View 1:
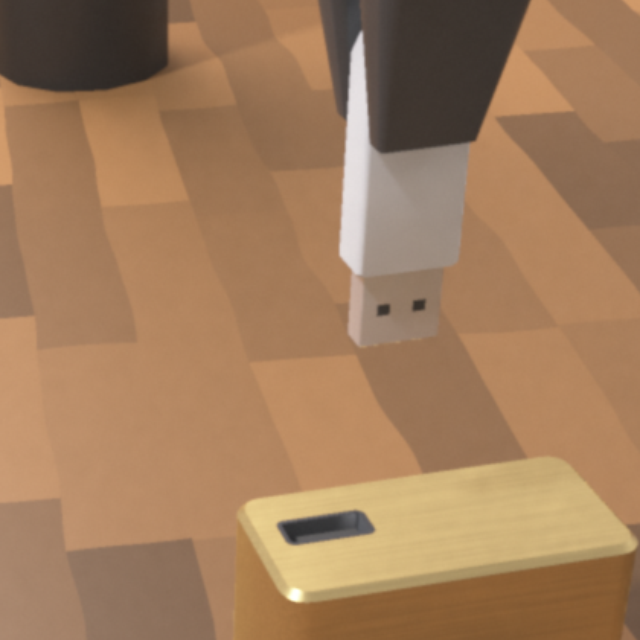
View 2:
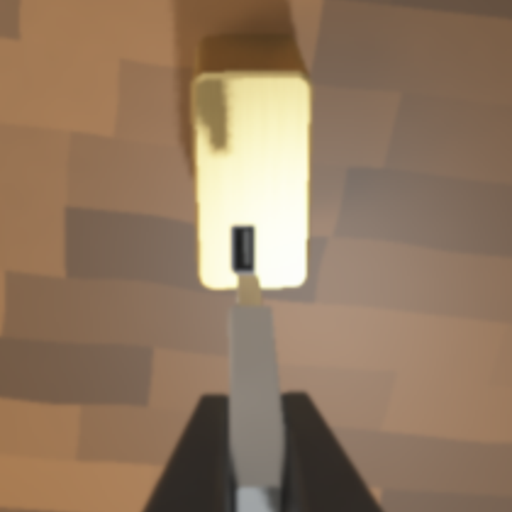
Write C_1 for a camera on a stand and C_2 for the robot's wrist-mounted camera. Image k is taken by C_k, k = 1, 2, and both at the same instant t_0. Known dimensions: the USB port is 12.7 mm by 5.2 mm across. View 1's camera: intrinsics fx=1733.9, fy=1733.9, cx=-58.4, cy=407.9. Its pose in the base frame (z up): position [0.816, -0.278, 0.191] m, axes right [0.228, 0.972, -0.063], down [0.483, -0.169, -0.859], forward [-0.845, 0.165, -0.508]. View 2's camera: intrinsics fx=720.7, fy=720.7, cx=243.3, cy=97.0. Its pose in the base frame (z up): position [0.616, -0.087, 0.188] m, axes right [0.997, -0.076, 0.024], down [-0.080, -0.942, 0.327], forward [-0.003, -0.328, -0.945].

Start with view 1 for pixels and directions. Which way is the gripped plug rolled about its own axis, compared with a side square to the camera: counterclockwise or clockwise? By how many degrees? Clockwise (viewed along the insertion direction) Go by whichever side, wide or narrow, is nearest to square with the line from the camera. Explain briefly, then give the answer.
Across its leading end, its midline runs from (352, 341) to (431, 330)
Square to the camera, that would run from (350, 332) to (435, 338)
So it's rolled about 24° counterclockwise
Answer: 24 degrees counterclockwise
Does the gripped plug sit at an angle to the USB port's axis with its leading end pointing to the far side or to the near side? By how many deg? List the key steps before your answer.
If it were straight, the gripped plug would be seen about 62° from end-on
It's seen about 62° from end-on
Its back end leans 62 - 62 = 0°
Answer: 0 degrees
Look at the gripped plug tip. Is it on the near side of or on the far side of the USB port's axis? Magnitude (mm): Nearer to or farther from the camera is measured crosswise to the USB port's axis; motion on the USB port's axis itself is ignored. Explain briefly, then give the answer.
View 1: leading end at (392, 335), USB port at (325, 527)
View 2: leading end at (248, 299), USB port at (243, 249)
Let g be the gap along the axis, d the offset away from view 1's camera, and s the offset to the right in view 1
s ≈ 7.8 mm
In view 1 it looks 28.5 mm out along the axis: 0.82 g + 0.57 d - 0.01 s = 28.5
In view 2 it looks 0.5 mm across the axis (right is positive): -0.91 d + 0.42 s = 0.5
Solving: g = 32.7 mm, d = 3.1 mm
Answer: 3.1 mm to the far side
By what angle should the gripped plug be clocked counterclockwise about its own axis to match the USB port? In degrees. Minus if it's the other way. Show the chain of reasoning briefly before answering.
Across its leading end, its midline runs from (352, 341) to (431, 330)
Matched to the USB port, that would run from (352, 341) to (431, 330)
So it's rolled about 0°
Answer: 0
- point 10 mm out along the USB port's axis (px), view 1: (328, 473)
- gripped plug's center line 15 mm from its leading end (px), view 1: (399, 241)
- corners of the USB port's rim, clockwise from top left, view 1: (280, 524), (358, 512), (371, 531), (291, 543)
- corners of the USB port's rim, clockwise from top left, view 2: (232, 226), (254, 225), (254, 271), (233, 272)
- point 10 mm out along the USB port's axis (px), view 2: (244, 272)
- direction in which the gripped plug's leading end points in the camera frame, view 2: [-0.02, -0.33, 0.94]
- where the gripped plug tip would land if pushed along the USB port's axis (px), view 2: (244, 218)
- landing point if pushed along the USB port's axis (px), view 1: (377, 520)
